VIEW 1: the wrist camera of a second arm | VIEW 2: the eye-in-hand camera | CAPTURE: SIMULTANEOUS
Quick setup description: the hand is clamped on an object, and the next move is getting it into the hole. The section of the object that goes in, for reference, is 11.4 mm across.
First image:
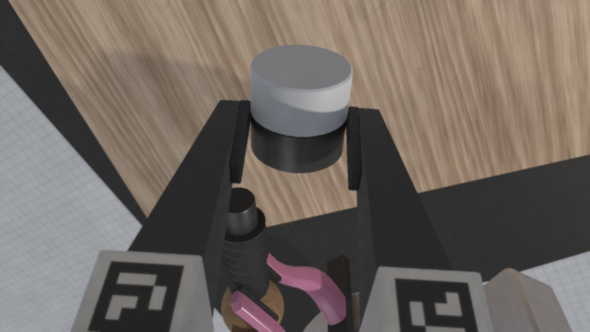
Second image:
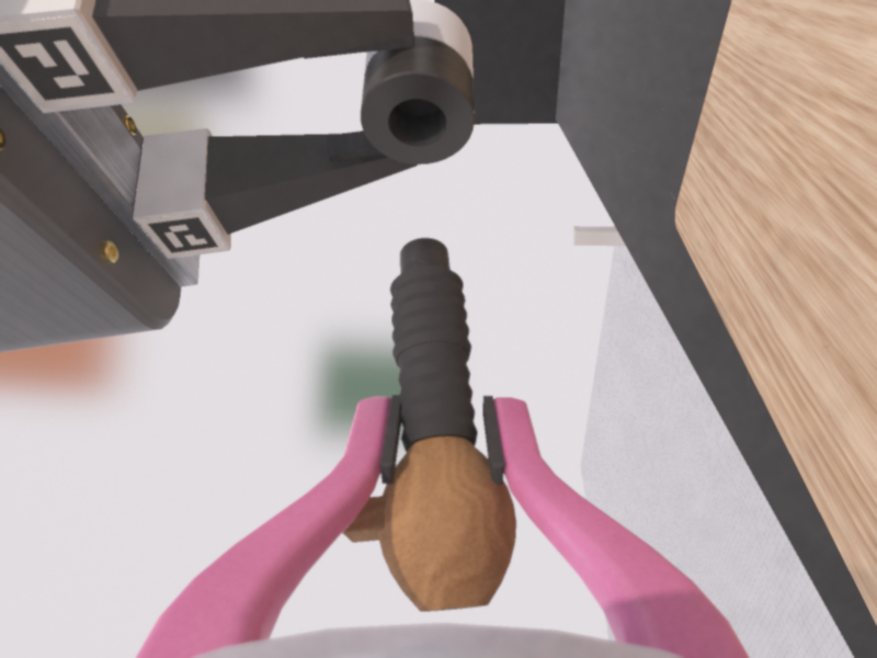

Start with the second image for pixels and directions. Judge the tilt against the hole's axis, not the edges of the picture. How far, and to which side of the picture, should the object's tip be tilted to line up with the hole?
5° to the right
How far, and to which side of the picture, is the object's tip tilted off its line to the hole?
5° to the left
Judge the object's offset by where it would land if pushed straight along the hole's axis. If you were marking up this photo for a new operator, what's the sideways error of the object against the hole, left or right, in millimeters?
Right, 2 mm
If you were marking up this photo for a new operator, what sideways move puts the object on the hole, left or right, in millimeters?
Left, 2 mm
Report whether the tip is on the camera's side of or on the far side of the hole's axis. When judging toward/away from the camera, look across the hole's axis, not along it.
Far side
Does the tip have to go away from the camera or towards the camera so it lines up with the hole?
Towards
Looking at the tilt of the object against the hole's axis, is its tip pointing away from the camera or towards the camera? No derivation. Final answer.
Away
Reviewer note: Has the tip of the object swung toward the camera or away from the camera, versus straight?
The tip has swung 4° away from the camera.
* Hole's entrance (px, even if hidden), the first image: (297, 145)
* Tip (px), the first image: (236, 199)
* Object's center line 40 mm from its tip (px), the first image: (248, 278)
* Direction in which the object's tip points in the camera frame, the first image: [-0.03, -0.74, -0.67]
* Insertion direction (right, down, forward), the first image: [0.05, -0.79, -0.61]
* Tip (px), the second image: (423, 253)
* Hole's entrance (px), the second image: (417, 123)
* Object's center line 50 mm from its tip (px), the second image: (442, 470)
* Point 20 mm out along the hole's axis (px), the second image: (415, 194)
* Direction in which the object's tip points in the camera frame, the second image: [-0.08, -0.86, 0.51]
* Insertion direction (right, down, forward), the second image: [0.00, -0.89, 0.45]
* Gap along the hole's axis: 22 mm
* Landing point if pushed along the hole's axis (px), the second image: (425, 179)
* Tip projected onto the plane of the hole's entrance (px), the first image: (234, 139)
